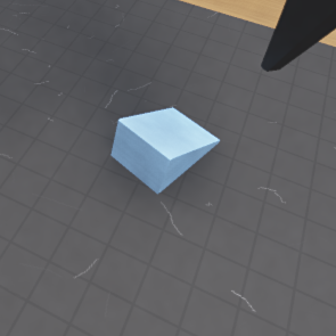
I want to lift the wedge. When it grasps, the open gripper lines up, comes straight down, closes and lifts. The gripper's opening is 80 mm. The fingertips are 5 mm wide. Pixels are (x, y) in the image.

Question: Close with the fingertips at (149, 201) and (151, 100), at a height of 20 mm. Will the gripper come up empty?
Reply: Yes
